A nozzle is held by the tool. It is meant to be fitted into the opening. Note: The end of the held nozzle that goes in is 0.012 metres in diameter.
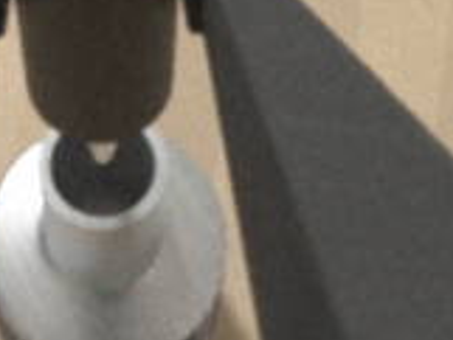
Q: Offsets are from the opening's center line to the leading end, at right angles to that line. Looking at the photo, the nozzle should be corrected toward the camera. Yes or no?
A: No
